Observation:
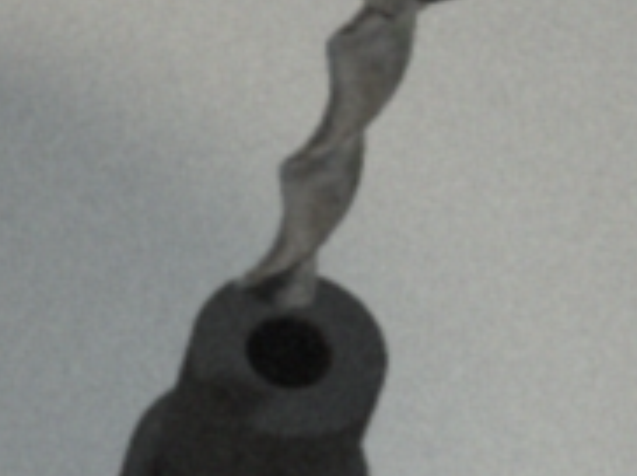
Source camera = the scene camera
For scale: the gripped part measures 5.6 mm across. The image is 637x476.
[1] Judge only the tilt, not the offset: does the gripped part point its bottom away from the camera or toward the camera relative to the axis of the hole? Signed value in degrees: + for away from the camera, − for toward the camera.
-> -2
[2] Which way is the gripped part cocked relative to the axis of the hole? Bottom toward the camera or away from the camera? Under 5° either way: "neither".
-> neither
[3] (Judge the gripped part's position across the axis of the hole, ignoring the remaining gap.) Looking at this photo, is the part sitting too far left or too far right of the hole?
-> It's sitting too far left.
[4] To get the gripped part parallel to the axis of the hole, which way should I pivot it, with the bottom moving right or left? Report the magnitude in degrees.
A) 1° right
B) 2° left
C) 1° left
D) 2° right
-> D
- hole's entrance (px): (289, 351)
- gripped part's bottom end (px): (273, 290)
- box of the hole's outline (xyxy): [248, 317, 330, 386]
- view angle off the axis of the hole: 34°
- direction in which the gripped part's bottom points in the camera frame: [-0.08, 0.48, 0.87]
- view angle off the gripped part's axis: 37°
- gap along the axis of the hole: 7.0 mm
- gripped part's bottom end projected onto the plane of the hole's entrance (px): (256, 345)
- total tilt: 3°
